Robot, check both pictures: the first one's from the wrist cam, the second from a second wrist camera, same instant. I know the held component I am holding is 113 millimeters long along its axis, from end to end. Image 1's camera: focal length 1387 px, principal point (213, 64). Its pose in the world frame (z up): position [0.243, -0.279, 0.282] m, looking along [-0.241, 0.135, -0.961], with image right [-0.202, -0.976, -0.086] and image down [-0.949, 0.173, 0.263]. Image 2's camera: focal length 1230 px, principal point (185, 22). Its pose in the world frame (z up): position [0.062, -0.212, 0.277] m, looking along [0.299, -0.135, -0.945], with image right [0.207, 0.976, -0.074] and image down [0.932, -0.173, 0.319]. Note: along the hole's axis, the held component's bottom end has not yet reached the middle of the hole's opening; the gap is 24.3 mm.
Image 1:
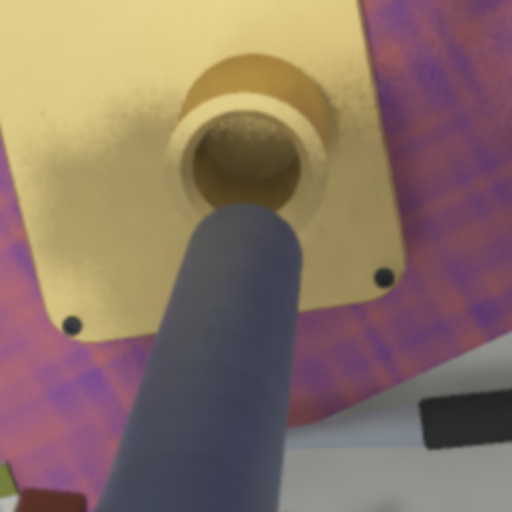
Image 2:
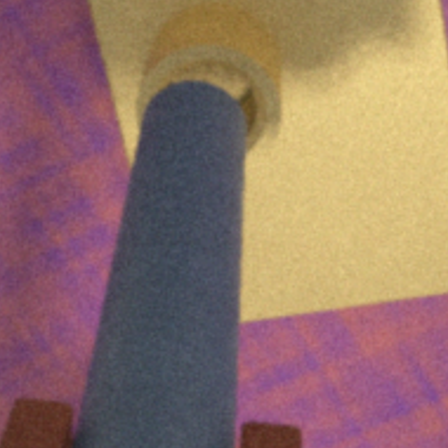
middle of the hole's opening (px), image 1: (245, 172)
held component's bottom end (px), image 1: (244, 259)
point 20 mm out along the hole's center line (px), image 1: (238, 210)
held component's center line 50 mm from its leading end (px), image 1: (217, 384)
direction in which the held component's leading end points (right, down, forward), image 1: [0.10, -0.21, 0.97]
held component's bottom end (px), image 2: (193, 128)
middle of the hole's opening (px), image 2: (208, 113)
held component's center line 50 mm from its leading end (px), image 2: (175, 274)
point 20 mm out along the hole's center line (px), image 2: (202, 153)
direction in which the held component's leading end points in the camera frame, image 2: [0.06, -0.37, 0.93]
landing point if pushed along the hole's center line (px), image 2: (201, 81)
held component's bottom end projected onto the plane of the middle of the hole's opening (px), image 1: (252, 208)

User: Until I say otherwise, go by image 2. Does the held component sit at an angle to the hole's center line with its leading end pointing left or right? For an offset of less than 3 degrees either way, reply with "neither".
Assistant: neither

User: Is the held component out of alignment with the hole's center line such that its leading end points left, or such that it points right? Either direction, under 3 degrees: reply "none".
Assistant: none

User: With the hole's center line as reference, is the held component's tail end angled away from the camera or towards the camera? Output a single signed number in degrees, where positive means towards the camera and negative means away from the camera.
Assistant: -3

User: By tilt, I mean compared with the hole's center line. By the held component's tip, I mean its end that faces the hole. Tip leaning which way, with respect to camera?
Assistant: Toward the camera.

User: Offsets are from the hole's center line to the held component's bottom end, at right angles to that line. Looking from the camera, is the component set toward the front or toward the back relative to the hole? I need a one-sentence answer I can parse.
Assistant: It is set toward the front.

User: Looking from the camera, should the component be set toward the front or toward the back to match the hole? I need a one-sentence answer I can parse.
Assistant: It should be set toward the back.

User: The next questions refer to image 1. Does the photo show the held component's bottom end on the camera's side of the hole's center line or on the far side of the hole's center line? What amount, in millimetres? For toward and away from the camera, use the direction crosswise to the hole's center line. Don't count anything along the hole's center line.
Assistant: far side, 6.9 mm

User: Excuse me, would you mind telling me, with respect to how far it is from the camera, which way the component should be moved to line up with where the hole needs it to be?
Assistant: Nearer the camera
